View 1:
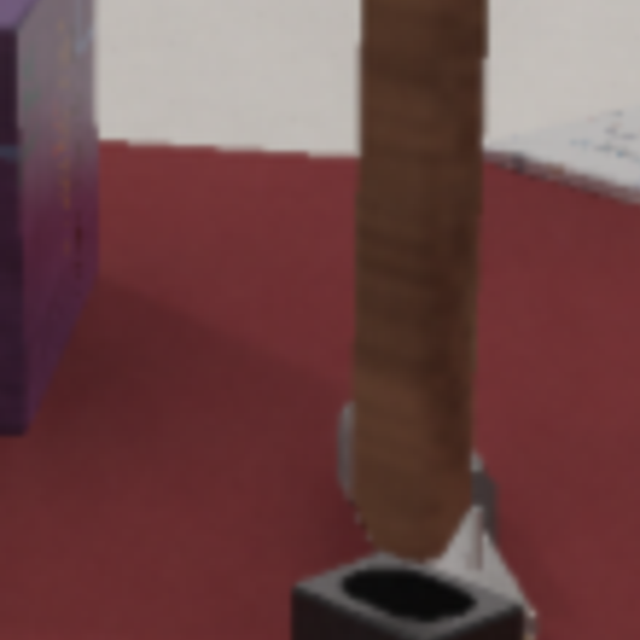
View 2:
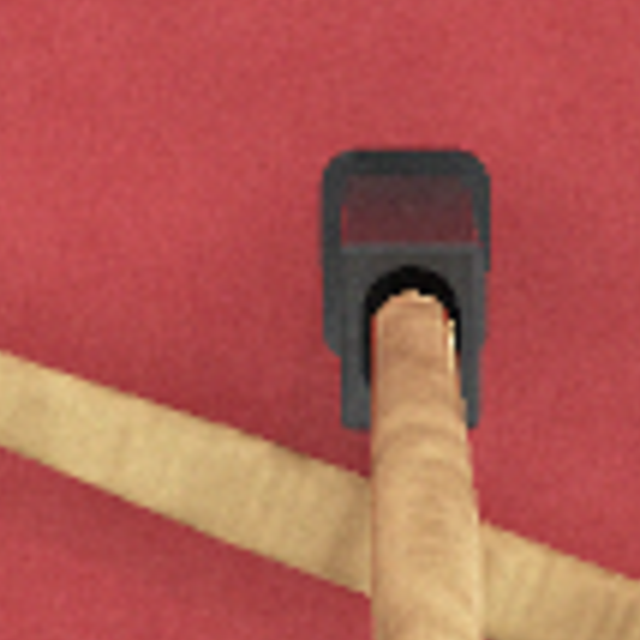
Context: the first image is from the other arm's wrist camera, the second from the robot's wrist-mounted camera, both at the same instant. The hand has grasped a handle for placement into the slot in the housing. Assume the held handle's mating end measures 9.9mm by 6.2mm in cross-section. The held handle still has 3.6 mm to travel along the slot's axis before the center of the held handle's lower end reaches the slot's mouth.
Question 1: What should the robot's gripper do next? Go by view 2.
It's lined up and straight, so slide it straight in.
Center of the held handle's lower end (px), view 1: [408, 549]
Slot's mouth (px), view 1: [407, 593]
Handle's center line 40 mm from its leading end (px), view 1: [423, 13]
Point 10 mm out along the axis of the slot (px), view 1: [410, 468]
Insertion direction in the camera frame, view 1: [0.00, 0.91, 0.41]
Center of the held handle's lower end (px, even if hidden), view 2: [411, 348]
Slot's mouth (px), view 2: [410, 338]
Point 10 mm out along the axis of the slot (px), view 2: [412, 365]
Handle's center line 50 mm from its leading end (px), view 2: [421, 517]
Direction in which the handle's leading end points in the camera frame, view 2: [0.00, -0.28, 0.96]
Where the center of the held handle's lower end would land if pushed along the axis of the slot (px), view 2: [410, 338]
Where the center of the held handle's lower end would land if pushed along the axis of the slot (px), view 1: [407, 593]
